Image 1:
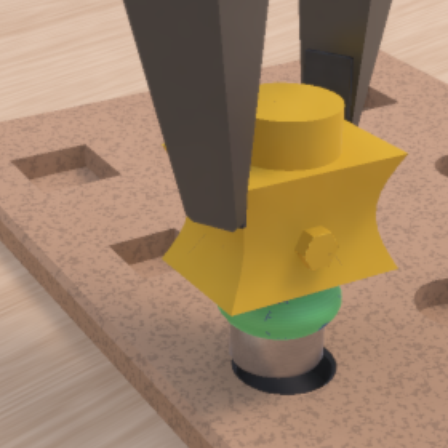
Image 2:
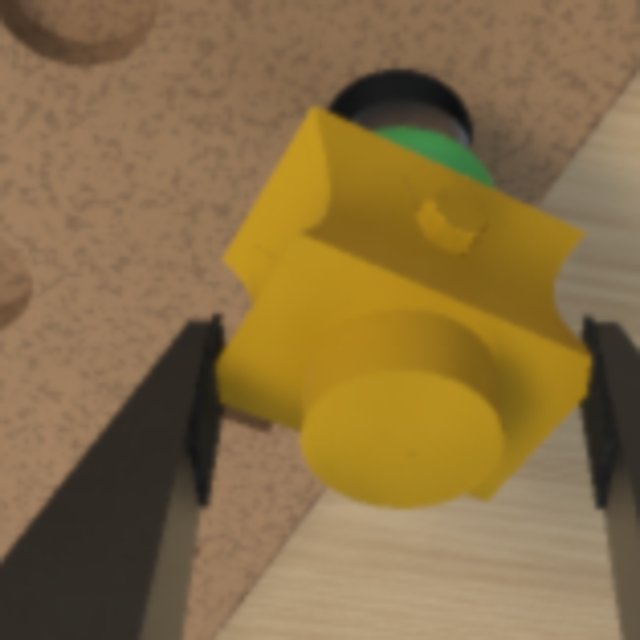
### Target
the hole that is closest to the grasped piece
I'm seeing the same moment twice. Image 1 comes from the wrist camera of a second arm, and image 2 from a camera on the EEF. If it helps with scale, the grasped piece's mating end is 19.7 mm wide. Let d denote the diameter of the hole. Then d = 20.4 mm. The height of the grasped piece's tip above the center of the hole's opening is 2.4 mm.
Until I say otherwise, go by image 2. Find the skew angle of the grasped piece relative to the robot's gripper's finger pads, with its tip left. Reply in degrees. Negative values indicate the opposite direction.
0
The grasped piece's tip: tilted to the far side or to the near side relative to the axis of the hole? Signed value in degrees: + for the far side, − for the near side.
-1
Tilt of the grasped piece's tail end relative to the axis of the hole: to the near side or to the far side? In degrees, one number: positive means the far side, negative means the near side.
1
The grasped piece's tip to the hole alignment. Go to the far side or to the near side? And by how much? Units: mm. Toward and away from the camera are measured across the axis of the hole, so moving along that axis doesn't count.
near side, 1.7 mm
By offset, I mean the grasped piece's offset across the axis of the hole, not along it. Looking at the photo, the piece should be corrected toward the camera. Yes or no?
Yes
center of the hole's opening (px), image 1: (284, 363)
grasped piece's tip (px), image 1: (275, 354)
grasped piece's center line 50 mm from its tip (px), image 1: (285, 130)
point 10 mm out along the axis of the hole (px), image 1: (285, 323)
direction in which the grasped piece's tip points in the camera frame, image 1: [-0.02, 0.90, 0.44]
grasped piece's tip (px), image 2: (402, 155)
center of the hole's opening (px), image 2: (396, 136)
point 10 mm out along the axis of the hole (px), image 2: (399, 174)
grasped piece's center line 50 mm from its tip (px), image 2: (401, 404)
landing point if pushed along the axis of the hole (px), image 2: (401, 146)
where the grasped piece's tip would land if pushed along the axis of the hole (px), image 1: (275, 363)
